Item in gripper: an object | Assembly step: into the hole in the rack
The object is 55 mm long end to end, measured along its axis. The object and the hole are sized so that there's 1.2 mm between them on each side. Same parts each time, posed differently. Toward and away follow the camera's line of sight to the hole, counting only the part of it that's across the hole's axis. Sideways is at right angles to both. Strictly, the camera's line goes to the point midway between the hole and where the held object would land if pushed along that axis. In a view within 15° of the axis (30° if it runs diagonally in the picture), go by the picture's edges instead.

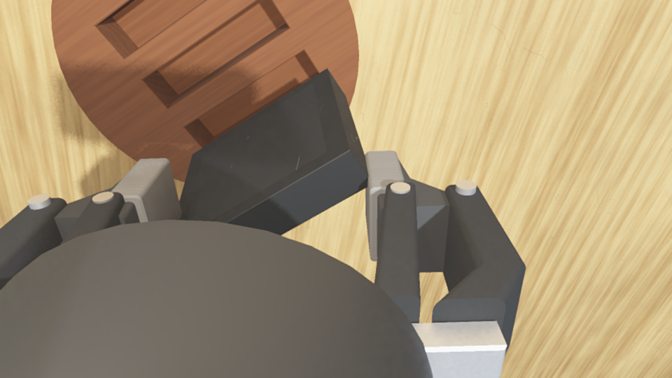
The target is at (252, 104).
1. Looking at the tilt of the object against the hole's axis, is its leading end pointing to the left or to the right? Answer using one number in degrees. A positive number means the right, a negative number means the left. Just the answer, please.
-5

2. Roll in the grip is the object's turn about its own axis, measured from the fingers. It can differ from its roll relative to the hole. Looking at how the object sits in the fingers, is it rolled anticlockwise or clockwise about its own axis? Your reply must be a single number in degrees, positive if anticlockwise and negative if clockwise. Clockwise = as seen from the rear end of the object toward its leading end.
29

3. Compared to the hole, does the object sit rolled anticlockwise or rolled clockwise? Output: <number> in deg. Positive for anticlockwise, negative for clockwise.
0

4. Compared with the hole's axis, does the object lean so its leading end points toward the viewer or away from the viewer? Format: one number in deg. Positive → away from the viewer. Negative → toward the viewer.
-2

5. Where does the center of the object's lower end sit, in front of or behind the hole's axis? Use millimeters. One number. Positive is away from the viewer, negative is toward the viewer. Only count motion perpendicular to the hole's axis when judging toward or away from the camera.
-6
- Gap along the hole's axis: 28 mm

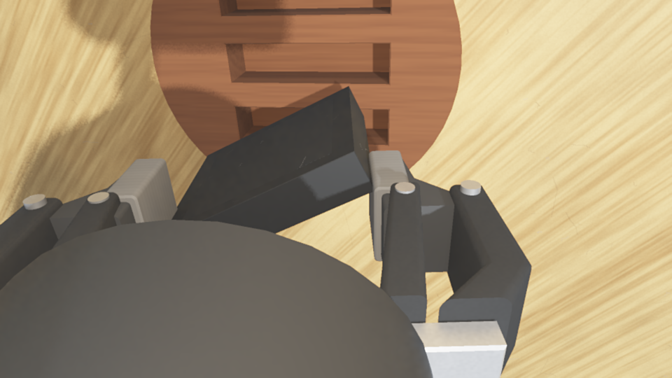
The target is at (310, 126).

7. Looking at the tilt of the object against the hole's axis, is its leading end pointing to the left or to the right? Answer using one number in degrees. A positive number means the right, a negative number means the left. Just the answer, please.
-8

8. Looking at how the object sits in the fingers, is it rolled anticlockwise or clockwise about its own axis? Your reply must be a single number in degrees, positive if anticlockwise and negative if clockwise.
25

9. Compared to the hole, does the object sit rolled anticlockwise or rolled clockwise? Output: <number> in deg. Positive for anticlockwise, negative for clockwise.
25

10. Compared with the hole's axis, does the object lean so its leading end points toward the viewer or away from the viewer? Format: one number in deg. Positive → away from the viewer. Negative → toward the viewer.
5
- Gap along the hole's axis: 16 mm

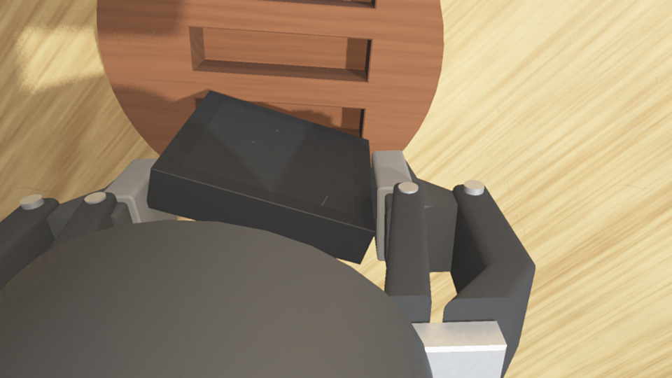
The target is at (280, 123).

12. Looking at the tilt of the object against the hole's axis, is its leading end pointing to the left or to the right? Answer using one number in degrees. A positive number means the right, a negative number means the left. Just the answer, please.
0

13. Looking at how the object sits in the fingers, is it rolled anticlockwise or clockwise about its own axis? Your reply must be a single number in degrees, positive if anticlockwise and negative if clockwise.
-20

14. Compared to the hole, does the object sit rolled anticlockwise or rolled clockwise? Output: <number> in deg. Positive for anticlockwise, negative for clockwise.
-15

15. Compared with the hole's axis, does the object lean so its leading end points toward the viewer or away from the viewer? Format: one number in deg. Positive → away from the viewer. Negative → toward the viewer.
-4

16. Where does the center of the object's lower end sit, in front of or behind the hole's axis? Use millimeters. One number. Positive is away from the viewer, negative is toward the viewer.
1
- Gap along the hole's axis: 3 mm

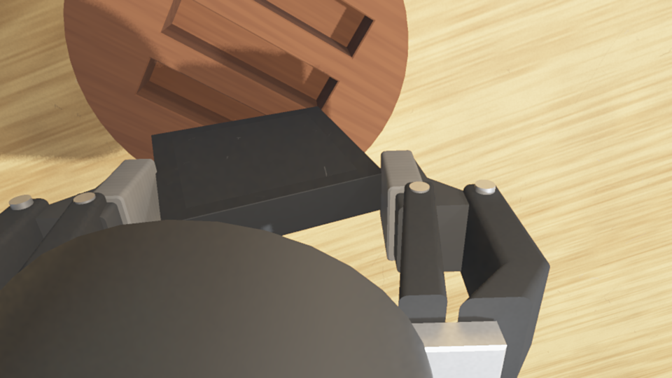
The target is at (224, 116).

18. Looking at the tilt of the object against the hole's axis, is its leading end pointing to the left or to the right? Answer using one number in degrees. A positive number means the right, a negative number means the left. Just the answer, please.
-16

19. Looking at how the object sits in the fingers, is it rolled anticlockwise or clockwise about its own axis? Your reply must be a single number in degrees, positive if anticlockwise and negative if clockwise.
-1

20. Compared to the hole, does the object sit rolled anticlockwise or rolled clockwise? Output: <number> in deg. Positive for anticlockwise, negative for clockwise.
32

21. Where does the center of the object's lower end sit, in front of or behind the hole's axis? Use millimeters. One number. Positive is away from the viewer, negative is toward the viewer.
1
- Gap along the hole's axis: 10 mm

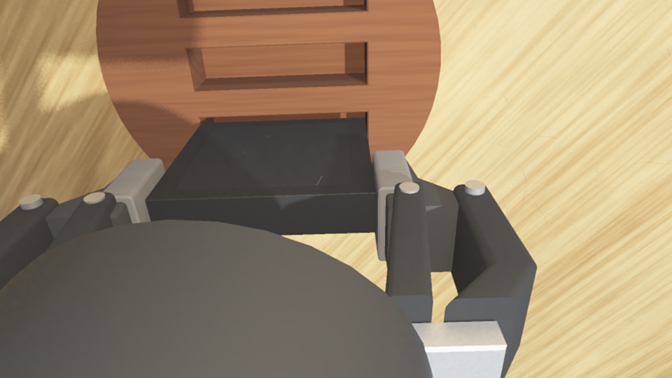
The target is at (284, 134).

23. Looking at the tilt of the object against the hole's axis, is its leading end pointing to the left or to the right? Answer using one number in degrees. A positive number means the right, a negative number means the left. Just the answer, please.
0

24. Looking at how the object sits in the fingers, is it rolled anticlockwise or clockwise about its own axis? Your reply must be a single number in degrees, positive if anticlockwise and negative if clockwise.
0

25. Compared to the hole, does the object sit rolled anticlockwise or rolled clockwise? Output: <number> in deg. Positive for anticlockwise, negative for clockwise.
0

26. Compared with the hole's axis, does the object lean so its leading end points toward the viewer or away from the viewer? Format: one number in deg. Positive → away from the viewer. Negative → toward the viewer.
0

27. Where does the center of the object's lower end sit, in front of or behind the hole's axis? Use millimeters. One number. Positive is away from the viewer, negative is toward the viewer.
0
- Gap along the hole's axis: 2 mm

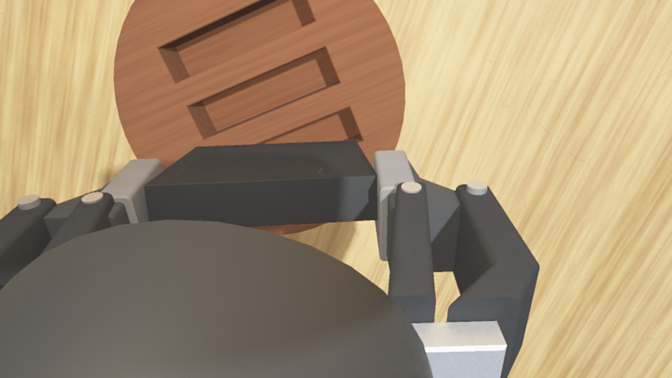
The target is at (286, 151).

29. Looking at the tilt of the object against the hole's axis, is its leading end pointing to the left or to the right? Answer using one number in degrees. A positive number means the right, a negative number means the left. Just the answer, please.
-8

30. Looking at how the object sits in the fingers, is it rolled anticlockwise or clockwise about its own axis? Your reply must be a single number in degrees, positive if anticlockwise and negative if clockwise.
0

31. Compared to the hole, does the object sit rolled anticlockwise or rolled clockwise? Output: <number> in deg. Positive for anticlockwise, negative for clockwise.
-21

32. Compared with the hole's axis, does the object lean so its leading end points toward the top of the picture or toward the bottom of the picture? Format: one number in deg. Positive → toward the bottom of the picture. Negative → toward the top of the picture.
3

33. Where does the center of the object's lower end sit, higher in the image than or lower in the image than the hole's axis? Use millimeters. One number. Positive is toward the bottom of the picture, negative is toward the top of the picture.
-1
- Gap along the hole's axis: 16 mm

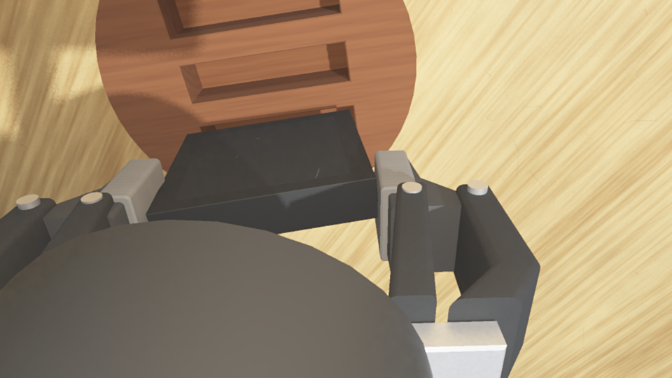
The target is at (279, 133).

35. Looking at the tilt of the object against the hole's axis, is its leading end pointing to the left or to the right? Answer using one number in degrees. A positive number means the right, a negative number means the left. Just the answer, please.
-4

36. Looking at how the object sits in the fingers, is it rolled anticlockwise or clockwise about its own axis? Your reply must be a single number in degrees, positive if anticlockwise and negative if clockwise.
5

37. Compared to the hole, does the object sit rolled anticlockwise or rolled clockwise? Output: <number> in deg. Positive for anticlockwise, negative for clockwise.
-1

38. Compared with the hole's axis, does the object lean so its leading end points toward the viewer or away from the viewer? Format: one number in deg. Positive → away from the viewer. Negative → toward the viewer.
5

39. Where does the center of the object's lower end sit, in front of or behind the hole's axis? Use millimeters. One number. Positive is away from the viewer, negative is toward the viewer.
-5
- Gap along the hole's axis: 14 mm

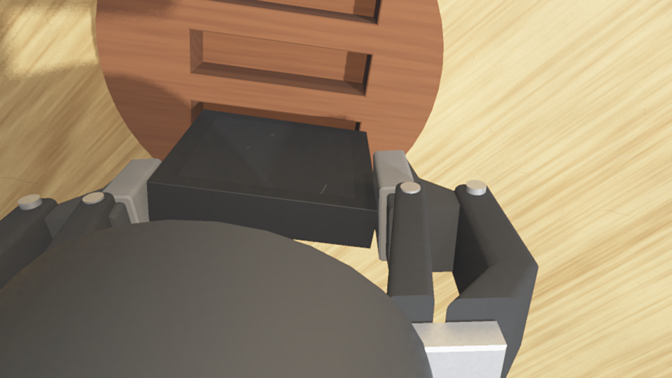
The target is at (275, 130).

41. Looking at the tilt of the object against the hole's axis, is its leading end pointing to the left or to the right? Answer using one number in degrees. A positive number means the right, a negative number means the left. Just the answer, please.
0

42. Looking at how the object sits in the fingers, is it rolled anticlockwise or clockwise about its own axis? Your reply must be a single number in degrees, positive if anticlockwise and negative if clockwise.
-11

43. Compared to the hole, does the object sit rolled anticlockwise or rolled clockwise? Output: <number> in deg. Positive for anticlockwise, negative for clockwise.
-1

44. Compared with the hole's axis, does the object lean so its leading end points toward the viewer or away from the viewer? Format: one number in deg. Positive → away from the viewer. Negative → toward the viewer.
0

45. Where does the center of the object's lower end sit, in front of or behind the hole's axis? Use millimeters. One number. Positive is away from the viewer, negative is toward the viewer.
0
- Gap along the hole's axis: 1 mm
